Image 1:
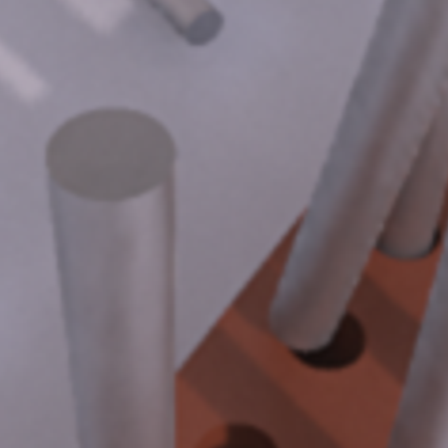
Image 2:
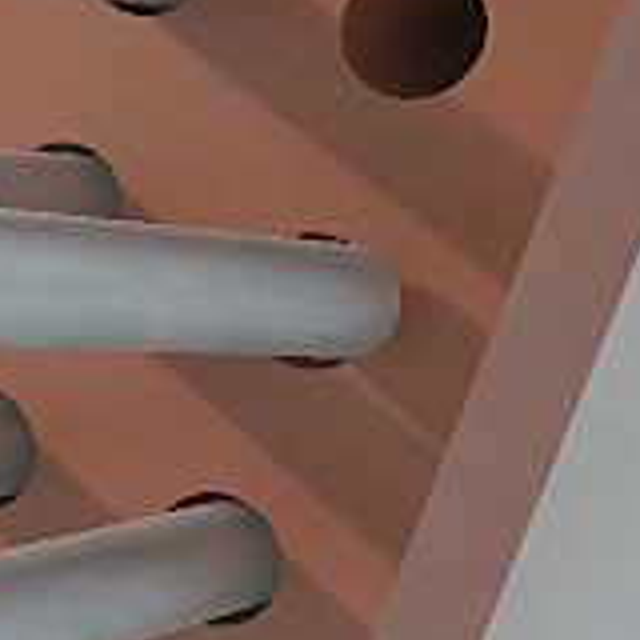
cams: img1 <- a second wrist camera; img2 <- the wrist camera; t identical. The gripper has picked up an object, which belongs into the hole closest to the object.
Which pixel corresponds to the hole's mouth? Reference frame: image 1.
[325, 337]
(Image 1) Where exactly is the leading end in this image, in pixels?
[301, 321]
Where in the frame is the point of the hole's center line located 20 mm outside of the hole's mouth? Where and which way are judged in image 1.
[351, 190]
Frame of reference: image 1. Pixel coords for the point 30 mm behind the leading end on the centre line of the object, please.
[391, 105]
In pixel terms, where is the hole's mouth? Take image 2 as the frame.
[311, 301]
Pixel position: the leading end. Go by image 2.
[345, 300]
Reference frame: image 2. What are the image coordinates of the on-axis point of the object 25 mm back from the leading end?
[81, 282]
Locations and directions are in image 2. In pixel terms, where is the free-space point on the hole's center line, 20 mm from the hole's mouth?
[161, 309]
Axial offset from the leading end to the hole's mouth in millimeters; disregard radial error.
1.8 mm
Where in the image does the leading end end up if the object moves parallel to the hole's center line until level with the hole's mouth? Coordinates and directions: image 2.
[356, 300]
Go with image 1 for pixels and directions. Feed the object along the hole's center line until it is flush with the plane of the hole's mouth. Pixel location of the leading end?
[299, 332]
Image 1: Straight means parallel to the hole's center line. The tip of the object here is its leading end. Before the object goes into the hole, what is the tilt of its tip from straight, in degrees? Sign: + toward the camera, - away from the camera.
-3°
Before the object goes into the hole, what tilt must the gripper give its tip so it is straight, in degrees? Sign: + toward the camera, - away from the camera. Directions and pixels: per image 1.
+3°
